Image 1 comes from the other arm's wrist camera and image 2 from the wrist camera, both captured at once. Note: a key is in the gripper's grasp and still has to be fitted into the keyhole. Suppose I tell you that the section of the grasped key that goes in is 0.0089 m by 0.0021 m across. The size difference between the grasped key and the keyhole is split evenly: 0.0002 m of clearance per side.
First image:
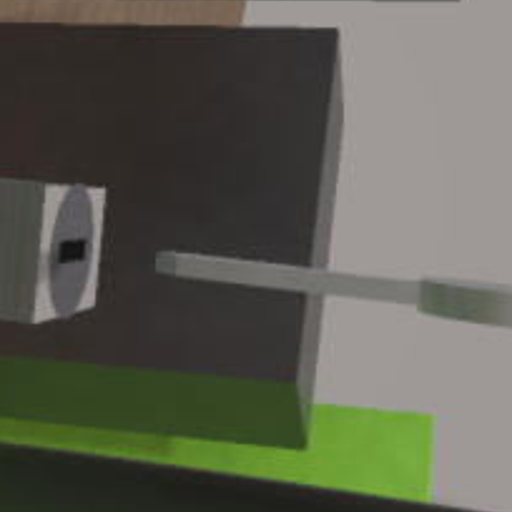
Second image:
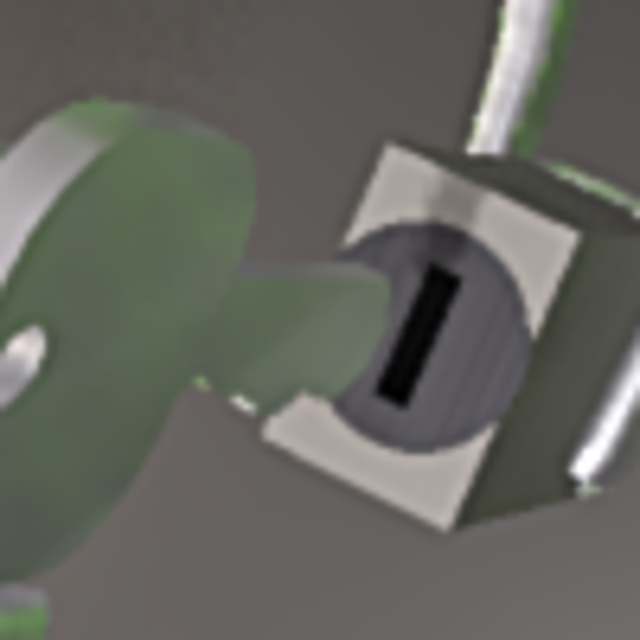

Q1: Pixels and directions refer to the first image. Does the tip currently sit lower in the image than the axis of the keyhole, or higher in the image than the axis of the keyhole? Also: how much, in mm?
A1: 0.1 mm lower
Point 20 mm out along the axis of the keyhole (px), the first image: (253, 271)
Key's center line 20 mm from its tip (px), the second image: (227, 343)
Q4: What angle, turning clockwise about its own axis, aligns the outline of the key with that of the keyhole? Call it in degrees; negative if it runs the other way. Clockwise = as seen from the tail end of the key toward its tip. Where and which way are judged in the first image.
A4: -2
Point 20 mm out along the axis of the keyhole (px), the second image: (298, 345)
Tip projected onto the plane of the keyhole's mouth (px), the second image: (418, 334)
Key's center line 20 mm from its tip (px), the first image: (347, 284)
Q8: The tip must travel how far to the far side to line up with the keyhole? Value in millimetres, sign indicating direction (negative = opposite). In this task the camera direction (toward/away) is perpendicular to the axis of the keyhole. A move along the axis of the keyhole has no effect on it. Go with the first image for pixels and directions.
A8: 0.1
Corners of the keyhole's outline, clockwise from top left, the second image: (430, 262), (464, 278), (406, 411), (372, 394)
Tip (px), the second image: (362, 338)
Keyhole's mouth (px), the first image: (72, 250)
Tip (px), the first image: (158, 261)
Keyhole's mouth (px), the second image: (418, 337)
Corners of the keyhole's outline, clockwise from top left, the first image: (59, 240), (86, 238), (84, 260), (57, 264)
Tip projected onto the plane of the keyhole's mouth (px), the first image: (71, 251)
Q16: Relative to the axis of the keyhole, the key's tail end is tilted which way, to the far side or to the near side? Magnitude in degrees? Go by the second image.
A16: 0°
